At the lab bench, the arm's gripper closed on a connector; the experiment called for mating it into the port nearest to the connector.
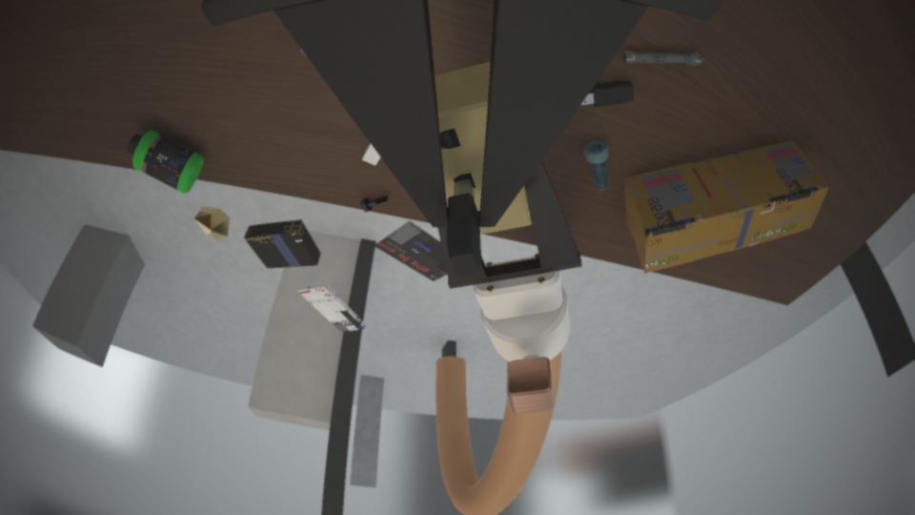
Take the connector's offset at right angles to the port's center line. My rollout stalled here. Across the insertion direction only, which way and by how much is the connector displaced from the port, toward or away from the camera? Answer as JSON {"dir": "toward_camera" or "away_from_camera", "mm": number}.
{"dir": "away_from_camera", "mm": 2.6}

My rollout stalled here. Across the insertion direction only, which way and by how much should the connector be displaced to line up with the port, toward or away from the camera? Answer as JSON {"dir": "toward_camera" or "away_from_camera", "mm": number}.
{"dir": "toward_camera", "mm": 2.6}

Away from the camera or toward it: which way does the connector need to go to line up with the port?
toward
